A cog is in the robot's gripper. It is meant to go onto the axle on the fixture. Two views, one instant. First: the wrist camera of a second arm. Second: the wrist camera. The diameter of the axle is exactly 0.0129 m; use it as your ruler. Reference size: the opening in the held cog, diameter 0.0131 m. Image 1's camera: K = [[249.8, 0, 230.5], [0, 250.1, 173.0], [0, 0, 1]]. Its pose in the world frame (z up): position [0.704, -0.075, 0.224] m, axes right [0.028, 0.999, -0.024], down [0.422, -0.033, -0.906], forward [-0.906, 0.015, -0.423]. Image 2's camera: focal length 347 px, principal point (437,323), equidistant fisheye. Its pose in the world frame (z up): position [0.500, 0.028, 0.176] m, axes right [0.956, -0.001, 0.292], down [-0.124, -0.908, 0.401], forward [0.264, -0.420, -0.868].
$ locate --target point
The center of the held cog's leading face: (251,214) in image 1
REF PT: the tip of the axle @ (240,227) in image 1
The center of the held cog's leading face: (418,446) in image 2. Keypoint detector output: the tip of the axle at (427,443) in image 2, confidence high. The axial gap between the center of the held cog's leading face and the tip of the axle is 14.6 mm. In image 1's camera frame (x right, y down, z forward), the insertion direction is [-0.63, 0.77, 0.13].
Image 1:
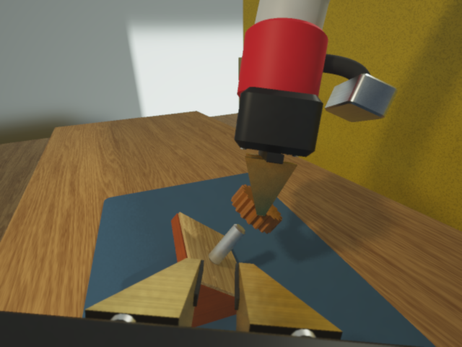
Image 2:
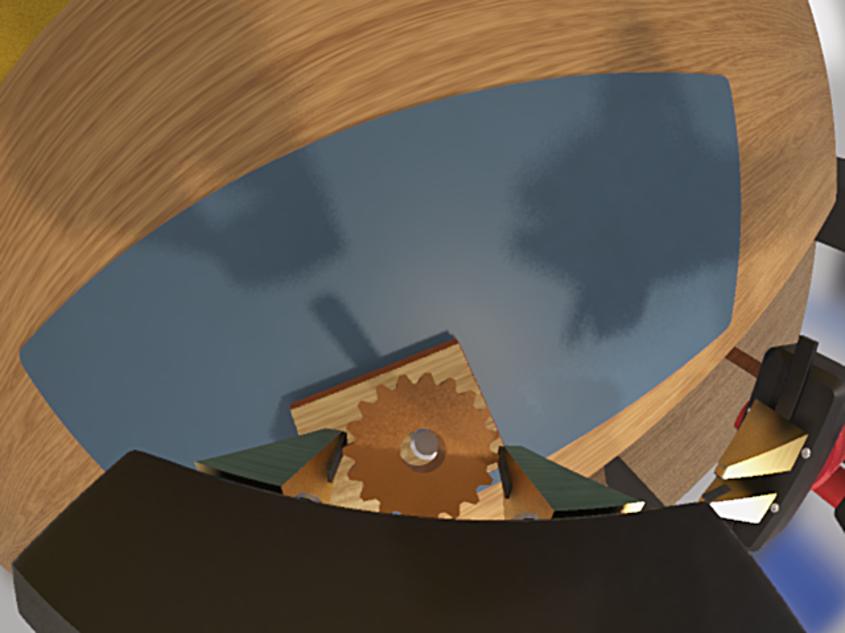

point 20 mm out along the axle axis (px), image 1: (255,210)
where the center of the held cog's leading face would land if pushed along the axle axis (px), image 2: (418,443)
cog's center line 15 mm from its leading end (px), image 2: (423,450)
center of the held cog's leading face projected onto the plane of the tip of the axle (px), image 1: (240,226)
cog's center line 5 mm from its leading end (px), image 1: (254,210)
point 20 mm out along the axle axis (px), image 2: (427,447)
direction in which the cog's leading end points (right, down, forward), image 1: [-0.61, 0.75, 0.25]
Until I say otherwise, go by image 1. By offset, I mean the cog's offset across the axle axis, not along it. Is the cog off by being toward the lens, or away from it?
Away from the lens, 3.1 mm.
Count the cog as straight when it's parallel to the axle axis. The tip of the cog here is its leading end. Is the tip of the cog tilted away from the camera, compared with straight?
Yes
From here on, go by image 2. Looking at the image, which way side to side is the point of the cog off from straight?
Left
